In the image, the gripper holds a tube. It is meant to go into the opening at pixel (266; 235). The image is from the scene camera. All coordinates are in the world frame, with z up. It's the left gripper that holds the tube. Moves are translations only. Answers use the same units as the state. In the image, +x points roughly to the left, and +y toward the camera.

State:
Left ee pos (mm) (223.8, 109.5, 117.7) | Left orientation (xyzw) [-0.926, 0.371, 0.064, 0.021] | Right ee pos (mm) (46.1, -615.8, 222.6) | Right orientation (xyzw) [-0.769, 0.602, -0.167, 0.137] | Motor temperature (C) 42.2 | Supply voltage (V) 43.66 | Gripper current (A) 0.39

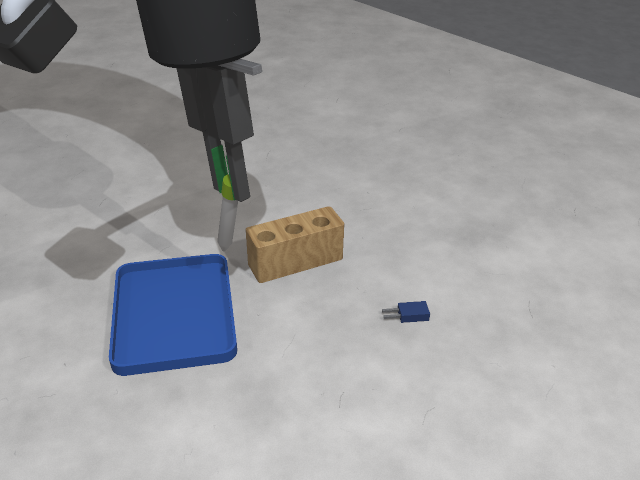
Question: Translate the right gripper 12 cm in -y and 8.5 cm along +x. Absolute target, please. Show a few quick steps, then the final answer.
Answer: Now at (46.1, -615.8, 222.6)
Move by (85.0, -120.0, 0.0)
x: 46.1 + 85.0 = 131.1
y: -615.8 - 120.0 = -735.8
z: 222.6 + 0.0 = 222.6
Final answer: (131.1, -735.8, 222.6)
